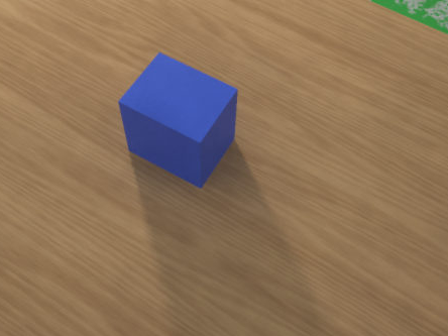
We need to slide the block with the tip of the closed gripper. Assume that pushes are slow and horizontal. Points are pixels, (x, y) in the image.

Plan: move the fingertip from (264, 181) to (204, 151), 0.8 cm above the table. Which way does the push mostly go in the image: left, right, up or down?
left

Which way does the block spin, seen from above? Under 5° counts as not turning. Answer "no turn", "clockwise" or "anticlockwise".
no turn
